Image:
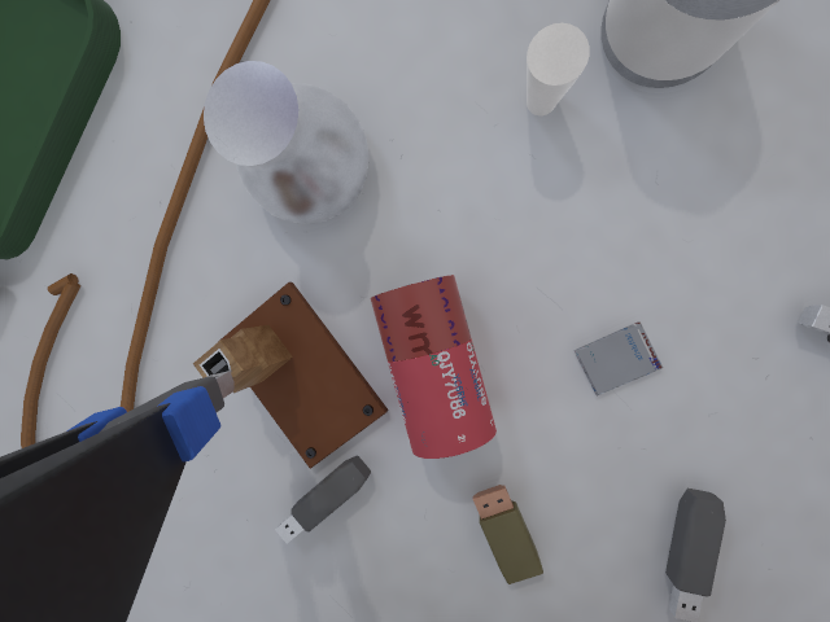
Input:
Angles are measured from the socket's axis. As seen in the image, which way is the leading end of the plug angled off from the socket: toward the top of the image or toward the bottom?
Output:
top
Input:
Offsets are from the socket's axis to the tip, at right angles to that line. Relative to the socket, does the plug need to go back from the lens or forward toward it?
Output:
Back from the lens, 3.3 mm.
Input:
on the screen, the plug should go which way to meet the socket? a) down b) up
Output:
b
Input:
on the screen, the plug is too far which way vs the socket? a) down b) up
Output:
a
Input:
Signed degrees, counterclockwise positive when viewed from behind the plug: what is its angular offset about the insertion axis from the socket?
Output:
-24
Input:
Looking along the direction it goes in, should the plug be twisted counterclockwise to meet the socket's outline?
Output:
Yes.
